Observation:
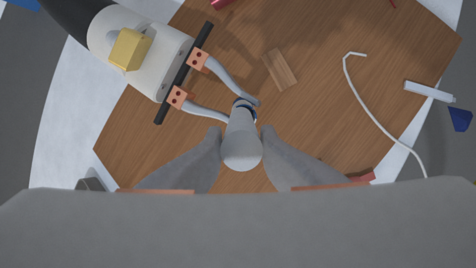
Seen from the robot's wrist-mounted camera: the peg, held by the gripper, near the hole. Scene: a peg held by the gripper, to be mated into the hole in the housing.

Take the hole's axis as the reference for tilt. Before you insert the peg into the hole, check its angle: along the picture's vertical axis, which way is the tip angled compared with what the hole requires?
Down
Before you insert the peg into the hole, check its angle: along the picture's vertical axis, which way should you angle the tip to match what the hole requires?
Up
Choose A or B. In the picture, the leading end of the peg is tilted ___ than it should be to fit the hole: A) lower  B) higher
A
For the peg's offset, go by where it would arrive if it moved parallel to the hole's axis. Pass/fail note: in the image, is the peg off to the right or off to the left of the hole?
Off to the left
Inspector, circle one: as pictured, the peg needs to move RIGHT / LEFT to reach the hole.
Right
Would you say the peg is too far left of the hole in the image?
Yes
